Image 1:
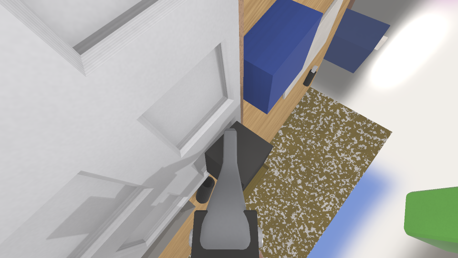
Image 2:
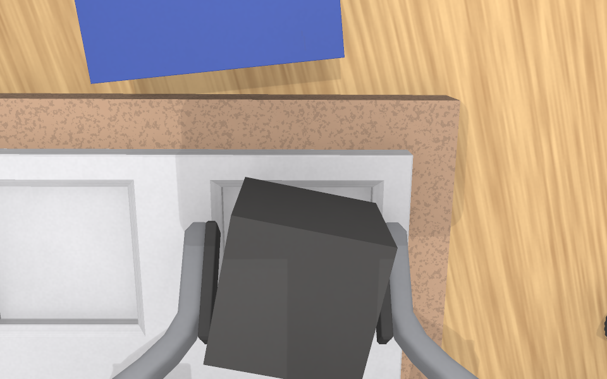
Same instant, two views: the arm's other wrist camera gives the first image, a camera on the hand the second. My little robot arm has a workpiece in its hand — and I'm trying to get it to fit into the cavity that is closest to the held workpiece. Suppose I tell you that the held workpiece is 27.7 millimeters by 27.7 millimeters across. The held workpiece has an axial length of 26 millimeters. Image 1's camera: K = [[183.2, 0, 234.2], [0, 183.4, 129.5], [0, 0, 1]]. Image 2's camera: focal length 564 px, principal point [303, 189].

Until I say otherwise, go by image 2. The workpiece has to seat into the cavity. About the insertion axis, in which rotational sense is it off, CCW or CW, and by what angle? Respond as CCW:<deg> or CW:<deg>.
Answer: CW:11.6
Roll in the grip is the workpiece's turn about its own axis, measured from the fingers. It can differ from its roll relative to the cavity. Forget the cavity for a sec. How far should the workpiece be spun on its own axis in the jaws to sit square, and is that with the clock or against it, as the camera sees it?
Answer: 11.6 degrees against the clock
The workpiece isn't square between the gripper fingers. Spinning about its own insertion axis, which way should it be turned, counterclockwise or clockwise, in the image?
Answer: counterclockwise
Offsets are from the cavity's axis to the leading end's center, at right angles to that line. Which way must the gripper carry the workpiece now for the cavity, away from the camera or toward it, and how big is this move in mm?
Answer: Away from the camera, 2.4 mm.
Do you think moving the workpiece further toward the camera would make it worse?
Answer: Yes
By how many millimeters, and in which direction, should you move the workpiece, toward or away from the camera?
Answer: 2.4 mm away from the camera
